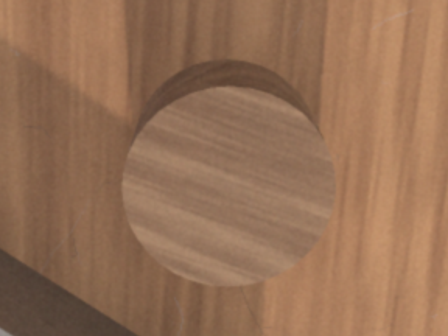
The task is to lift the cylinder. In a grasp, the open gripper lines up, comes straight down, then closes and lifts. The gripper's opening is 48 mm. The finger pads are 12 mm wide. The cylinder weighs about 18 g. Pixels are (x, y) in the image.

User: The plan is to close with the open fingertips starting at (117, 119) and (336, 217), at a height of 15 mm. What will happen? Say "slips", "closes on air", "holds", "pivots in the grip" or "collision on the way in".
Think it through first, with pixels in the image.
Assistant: Way in: clear.
The fingers overlap it by 10 mm from their tips.
Width at the pads: 39 mm
Once gripped, the pads press on it head-on.
Weight: about 18 g
Center of mass: (227, 168), 1 mm horizontally from the middle of where it's gripped
The pads can hold that.
Answer: holds
